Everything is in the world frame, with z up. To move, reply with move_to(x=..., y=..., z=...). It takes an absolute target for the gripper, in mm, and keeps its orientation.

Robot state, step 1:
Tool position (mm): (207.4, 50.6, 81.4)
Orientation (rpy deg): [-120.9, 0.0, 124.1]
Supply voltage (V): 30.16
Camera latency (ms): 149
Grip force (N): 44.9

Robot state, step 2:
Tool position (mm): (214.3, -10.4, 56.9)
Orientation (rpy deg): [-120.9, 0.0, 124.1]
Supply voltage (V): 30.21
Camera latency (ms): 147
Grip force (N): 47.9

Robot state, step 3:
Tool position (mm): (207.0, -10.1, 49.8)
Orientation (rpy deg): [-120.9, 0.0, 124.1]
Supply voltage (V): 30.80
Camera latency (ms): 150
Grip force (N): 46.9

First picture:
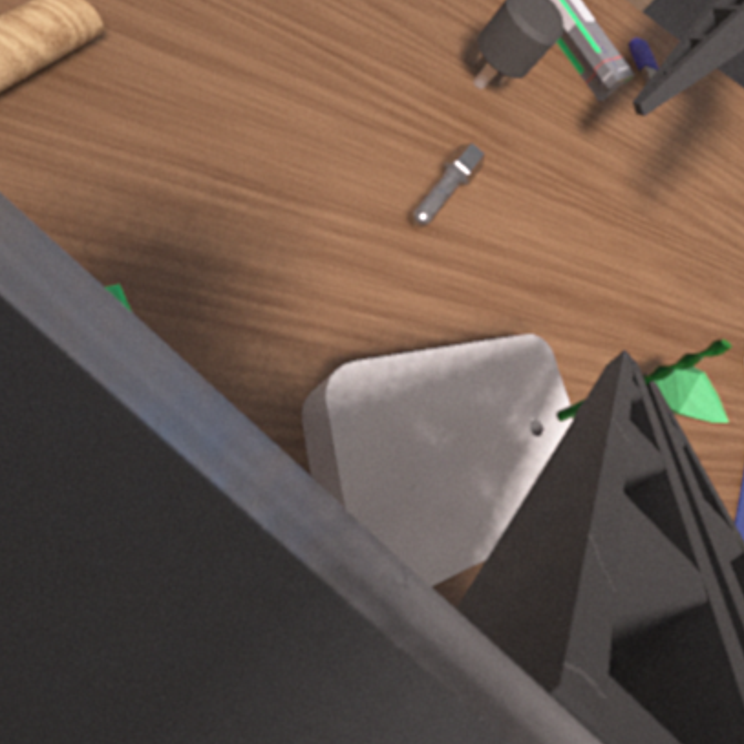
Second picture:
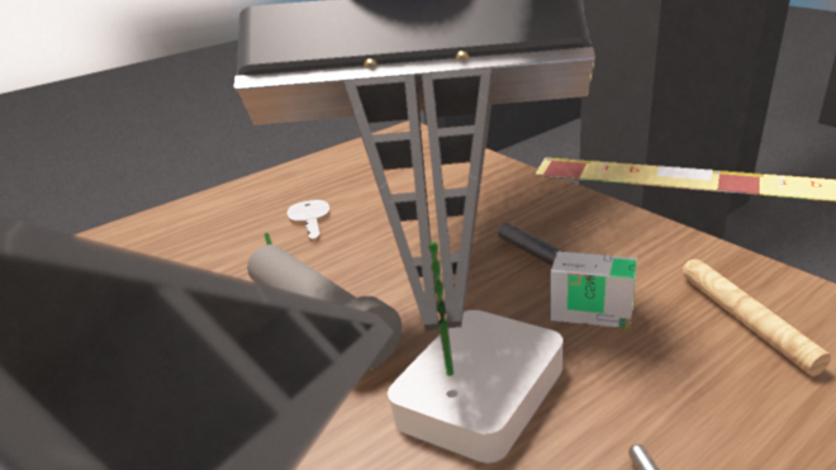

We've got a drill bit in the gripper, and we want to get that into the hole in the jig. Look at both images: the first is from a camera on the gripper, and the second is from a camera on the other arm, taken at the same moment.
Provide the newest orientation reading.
[-120.9, 0.0, 124.1]

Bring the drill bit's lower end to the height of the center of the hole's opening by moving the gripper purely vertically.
move_to(x=207.0, y=-10.1, z=39.9)
